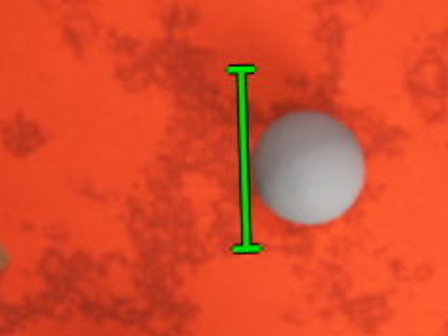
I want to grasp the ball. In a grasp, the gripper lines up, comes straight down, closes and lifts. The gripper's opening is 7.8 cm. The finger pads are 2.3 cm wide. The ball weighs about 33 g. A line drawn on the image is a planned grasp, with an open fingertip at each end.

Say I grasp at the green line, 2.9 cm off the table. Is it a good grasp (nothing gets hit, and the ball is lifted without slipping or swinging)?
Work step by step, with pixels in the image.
Open fingertips: (246, 248) and (241, 69)
Way in: clear.
The fingers overlap it by 1.4 cm from their tips.
They meet a corner or a slope.
That's too steep for friction to hold.
Answer: No
